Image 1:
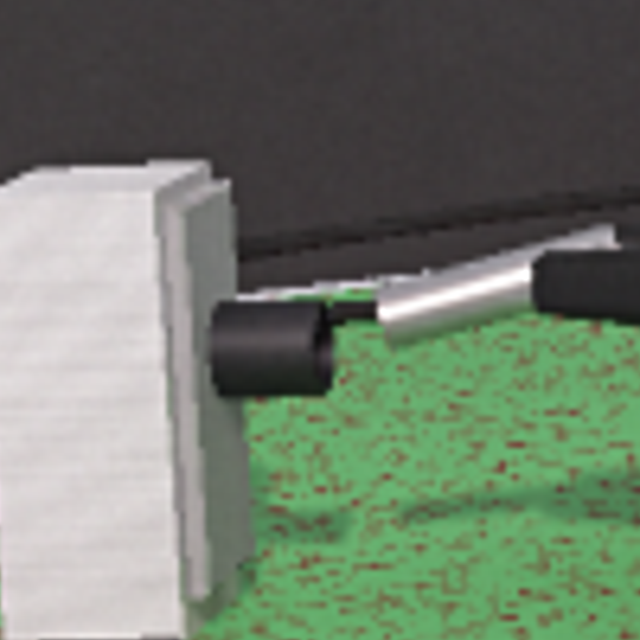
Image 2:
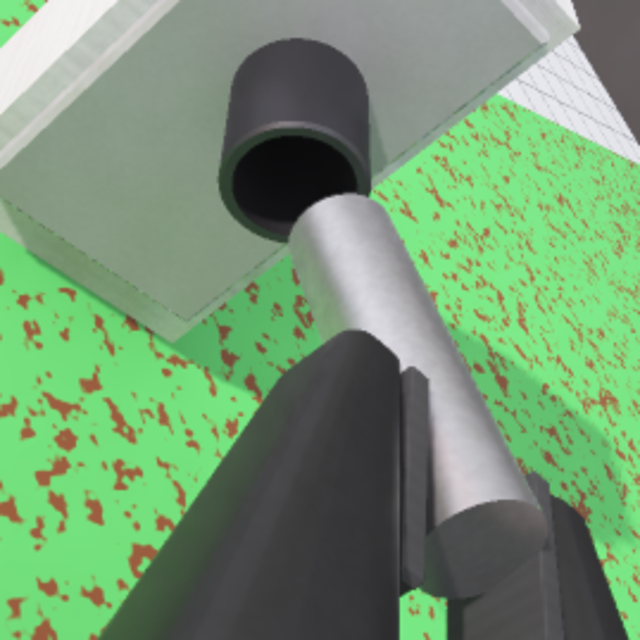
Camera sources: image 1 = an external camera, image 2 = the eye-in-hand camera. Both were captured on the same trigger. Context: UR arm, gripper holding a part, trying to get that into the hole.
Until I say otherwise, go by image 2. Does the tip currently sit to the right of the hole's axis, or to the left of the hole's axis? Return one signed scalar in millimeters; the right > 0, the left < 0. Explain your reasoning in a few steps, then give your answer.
Tip at [341, 239], hole at [295, 187]
Gap along the axis ≈ 8.4 mm
Pushed straight in, it lands at [341, 184]
Its miss has a component of 46.1 px to the right
Scale that way ≈ 10.47 px/mm
Offset = 46.1 / 10.47 = 4.4 mm
Answer: 4.4

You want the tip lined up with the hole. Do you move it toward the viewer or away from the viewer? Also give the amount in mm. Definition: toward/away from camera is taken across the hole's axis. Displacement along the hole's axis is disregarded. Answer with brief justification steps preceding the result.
Image 2: tip at [341, 239], hole at [295, 187]
Image 1: tip at [383, 319], hole at [325, 347]
Let g be the gap along the axis, d the offset away from image 2's camera, and s the offset to the right in image 2
s ≈ 4.4 mm
In image 2 it looks 4.4 mm out along the axis: 0.59 g + 0.81 d - 0.03 s = 4.4
In image 1 it looks 8.7 mm out along the axis: 0.97 g + 0.18 d + 0.14 s = 8.7
Solving: g = 8.4 mm, d = -0.5 mm
Answer: 0.5 mm away

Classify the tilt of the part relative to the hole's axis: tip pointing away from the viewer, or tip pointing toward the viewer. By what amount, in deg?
3° away

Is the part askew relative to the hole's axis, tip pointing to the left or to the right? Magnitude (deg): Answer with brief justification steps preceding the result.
Tip at [341, 239]
30 mm back along its center line: [449, 481]
If it were straight, that would be at [341, 506]
The difference has a component of 107.2 px to the right
At about 14.19 px/mm, that's 107.2 / 14.19 = 7.6 mm
Its tail end leans asin(7.6 / 30) = 15° that way, so its tip points to the left
Answer: 15° left
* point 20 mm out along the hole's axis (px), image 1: [458, 343]
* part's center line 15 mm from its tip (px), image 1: [481, 293]
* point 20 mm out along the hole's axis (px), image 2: [287, 330]
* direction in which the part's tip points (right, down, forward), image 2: [-0.33, -0.59, 0.74]
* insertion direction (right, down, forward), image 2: [-0.08, -0.64, 0.76]
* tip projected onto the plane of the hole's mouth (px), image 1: [328, 321]

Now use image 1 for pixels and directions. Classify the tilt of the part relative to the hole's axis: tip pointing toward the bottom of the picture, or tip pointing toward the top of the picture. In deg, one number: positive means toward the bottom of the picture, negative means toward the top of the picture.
13

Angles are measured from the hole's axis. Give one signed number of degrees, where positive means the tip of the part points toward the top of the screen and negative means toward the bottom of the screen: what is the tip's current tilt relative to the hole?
-13
